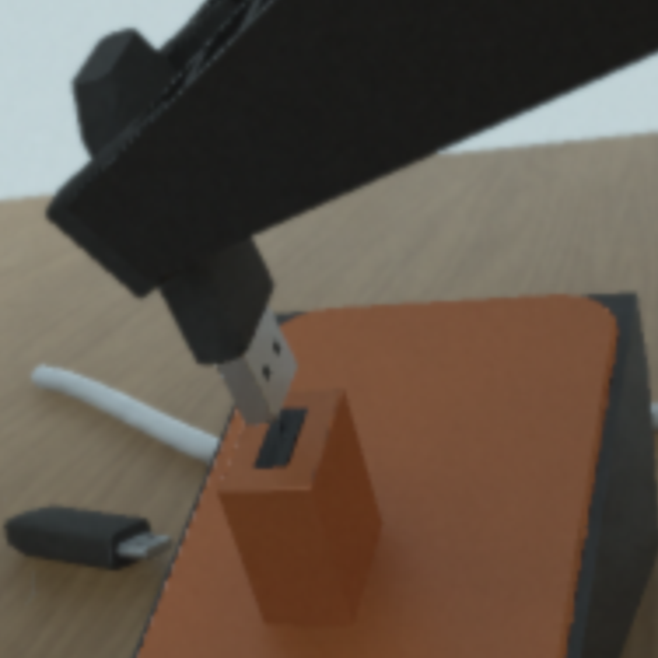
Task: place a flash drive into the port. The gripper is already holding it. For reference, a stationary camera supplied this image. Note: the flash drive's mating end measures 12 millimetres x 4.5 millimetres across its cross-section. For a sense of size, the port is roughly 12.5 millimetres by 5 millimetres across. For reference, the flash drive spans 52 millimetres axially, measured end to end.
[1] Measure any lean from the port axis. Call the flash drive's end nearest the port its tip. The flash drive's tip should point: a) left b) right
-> a
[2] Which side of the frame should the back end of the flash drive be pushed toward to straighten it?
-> Right
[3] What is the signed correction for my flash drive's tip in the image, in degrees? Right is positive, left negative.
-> -7°
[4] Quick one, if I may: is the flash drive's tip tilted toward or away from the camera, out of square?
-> Toward
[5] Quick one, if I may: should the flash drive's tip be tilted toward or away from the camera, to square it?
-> Away
